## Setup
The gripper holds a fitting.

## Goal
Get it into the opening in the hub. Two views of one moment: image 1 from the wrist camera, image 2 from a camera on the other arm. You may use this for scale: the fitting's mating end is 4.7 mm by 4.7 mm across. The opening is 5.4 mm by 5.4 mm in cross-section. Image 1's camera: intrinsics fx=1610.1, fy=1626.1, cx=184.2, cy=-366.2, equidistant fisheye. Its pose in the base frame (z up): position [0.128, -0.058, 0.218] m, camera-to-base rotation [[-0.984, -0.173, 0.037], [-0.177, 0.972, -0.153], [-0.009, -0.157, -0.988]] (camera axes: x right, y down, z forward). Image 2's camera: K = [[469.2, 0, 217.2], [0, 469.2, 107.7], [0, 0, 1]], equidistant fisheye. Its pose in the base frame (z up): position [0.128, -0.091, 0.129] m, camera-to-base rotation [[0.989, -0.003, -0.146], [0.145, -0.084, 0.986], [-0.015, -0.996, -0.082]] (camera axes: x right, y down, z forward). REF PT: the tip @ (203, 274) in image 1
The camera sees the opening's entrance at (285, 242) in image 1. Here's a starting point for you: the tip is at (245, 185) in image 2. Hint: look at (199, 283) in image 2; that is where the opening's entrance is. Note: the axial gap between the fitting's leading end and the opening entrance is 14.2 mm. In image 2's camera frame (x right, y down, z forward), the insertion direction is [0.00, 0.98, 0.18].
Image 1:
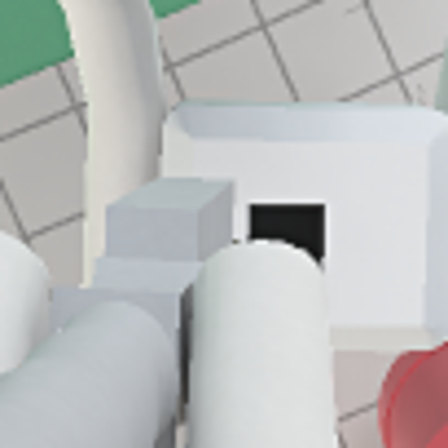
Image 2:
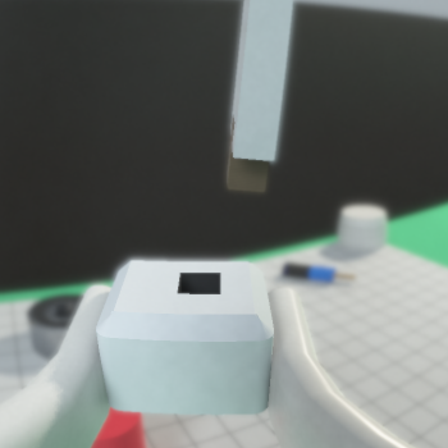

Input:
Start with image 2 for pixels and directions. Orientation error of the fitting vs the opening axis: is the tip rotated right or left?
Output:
Left
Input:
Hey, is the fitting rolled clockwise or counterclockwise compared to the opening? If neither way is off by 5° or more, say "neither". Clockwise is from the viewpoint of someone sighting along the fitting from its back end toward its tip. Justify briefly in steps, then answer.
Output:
Across its tip, its midline runs from (226, 183) to (263, 186)
Matched to the opening, that would run from (226, 183) to (263, 186)
So it's rolled about 0°
Answer: neither
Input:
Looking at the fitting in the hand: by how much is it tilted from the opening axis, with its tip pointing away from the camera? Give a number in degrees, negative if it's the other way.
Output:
0
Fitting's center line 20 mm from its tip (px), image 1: (162, 322)
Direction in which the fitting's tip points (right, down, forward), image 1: [0.12, 0.26, 0.96]
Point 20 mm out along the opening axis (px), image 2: (197, 141)
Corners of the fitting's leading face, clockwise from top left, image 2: (226, 177), (261, 180), (265, 193), (226, 189)
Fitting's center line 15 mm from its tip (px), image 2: (258, 67)
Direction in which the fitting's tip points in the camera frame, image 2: [-0.10, 0.98, 0.18]
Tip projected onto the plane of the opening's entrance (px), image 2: (242, 280)
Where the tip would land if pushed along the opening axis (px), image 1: (205, 247)
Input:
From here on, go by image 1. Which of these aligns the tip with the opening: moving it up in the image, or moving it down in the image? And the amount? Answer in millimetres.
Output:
0.4 mm up
